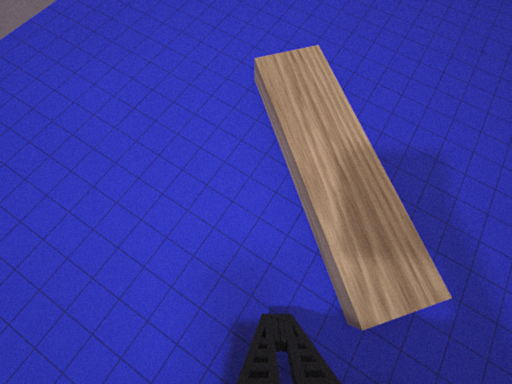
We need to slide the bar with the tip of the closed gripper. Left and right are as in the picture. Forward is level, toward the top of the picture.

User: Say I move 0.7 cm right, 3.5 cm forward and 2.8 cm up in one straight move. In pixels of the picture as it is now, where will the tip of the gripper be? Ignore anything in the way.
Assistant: (301, 213)

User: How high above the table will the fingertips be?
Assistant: 3.4 cm

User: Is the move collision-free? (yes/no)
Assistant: yes

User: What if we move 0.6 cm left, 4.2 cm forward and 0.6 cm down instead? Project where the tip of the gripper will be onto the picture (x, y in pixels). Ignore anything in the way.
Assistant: (259, 219)

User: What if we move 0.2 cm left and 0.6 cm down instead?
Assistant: (269, 317)
